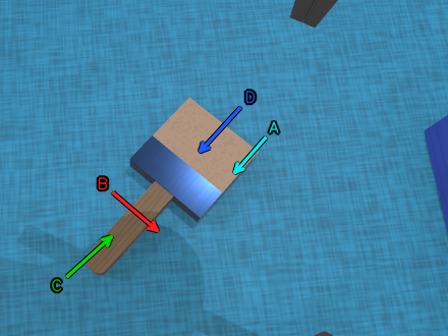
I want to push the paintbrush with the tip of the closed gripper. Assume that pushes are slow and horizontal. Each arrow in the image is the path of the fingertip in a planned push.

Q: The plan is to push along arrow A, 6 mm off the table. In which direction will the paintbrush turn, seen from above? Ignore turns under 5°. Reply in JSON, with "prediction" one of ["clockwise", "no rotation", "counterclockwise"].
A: {"prediction": "clockwise"}
